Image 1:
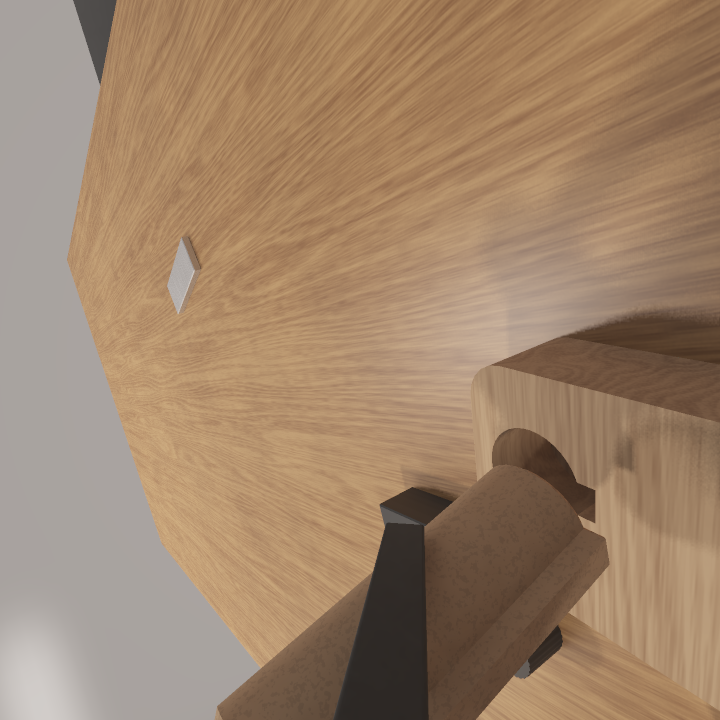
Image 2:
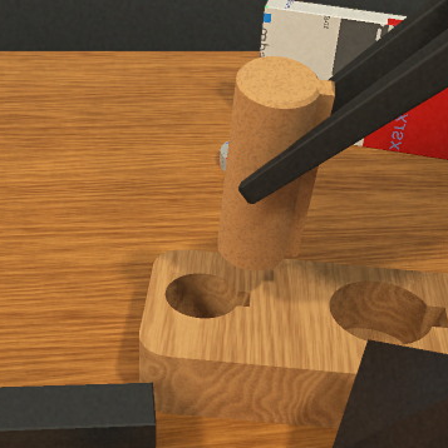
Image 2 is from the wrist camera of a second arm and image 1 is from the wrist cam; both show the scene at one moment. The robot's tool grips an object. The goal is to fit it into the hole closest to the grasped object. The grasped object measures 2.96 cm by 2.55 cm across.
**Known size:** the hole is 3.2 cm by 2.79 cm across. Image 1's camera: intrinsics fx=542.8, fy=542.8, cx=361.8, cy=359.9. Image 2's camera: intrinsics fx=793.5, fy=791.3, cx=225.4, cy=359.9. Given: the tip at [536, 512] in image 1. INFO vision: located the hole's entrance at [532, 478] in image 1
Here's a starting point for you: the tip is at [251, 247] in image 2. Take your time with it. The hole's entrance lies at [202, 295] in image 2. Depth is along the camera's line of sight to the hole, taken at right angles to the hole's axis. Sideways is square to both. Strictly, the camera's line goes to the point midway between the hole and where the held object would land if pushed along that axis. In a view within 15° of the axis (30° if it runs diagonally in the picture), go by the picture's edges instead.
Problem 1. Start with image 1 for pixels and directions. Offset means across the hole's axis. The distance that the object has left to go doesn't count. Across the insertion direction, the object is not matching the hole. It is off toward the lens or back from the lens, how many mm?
Toward the lens, 16.8 mm.

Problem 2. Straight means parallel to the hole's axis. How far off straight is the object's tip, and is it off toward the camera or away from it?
7°, toward the camera

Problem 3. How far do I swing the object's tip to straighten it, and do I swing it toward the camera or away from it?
7°, away from the camera

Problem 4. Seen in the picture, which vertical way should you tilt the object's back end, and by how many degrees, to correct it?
Up, 9°

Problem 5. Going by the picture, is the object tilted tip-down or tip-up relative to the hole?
tip-up
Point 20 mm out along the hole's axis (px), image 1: [477, 511]
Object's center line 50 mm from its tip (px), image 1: [358, 686]
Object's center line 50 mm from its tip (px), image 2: [269, 136]
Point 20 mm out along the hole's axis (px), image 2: [205, 250]
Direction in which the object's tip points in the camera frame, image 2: [-0.09, 0.59, 0.80]
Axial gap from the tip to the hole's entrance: 18.5 mm
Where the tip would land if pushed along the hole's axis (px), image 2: [246, 287]
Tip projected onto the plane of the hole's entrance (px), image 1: [589, 478]

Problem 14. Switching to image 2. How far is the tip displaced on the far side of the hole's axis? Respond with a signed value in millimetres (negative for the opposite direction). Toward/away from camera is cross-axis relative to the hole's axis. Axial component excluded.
7.2

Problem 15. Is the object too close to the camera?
No.
